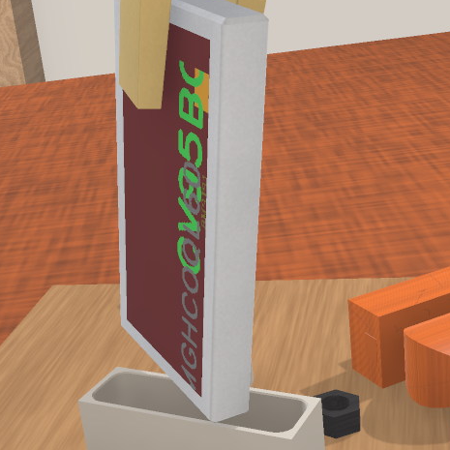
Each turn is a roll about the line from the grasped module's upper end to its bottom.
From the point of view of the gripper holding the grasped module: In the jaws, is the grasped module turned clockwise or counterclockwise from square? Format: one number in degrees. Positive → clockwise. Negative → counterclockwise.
-11
